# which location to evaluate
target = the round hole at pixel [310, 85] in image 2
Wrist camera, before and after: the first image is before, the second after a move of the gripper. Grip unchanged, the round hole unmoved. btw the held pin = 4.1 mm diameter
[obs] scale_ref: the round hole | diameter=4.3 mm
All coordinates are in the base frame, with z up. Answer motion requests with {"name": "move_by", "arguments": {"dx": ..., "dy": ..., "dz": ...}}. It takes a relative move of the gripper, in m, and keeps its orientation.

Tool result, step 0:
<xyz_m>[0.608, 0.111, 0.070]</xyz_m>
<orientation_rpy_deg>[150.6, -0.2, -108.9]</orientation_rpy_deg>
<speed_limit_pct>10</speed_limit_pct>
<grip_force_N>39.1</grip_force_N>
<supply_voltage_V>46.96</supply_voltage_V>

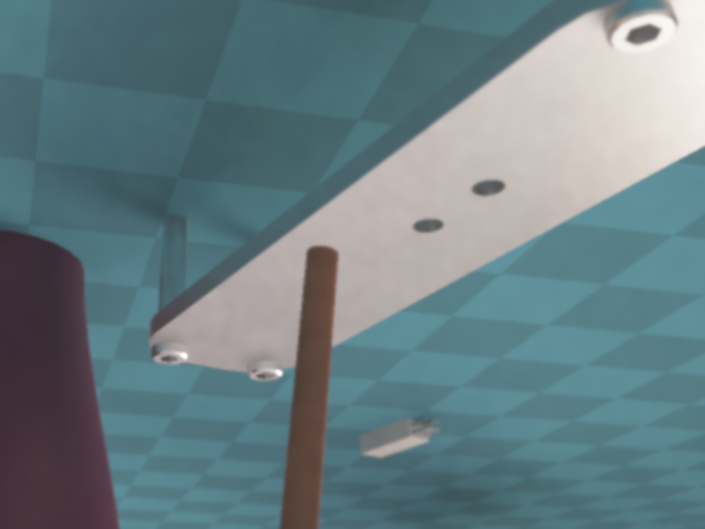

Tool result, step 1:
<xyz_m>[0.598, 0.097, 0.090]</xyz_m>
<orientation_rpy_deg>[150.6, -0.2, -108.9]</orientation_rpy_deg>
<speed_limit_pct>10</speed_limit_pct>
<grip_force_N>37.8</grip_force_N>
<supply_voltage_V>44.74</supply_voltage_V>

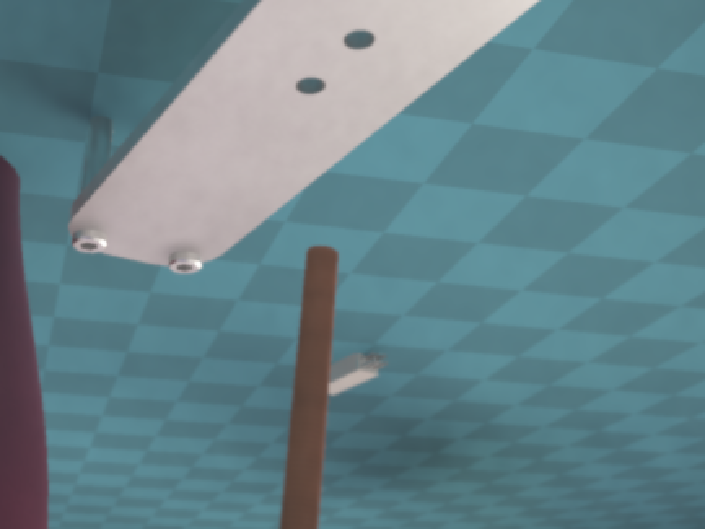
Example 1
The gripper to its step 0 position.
{"name": "move_by", "arguments": {"dx": 0.010, "dy": 0.014, "dz": -0.020}}

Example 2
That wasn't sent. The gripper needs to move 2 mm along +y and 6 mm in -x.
{"name": "move_by", "arguments": {"dx": -0.006, "dy": 0.002, "dz": 0.000}}
